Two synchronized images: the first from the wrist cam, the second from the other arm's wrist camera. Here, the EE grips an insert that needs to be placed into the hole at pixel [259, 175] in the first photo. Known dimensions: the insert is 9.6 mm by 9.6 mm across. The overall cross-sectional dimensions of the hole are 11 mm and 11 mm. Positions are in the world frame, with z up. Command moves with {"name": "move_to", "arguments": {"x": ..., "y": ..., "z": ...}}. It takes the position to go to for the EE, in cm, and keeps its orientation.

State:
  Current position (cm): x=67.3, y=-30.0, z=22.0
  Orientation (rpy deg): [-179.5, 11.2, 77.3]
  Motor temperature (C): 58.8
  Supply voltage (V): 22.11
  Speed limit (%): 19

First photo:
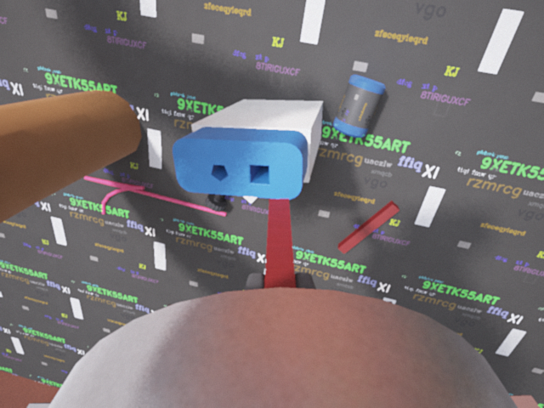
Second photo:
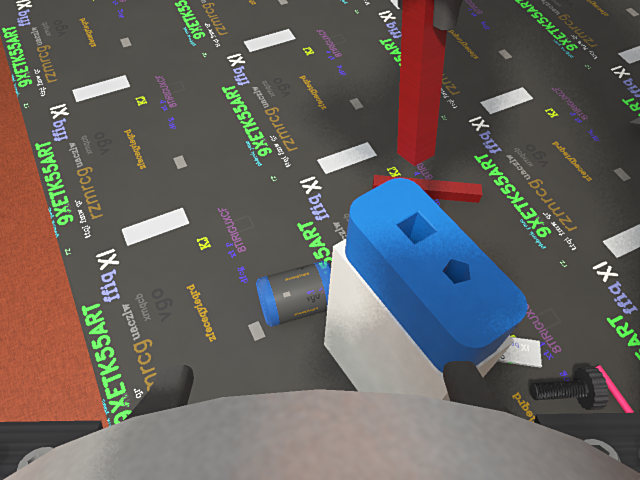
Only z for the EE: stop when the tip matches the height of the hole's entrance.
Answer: {"name": "move_to", "arguments": {"x": 67.3, "y": -30.0, "z": 19.7}}

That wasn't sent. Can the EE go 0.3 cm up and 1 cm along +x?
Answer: {"name": "move_to", "arguments": {"x": 68.3, "y": -30.0, "z": 22.3}}
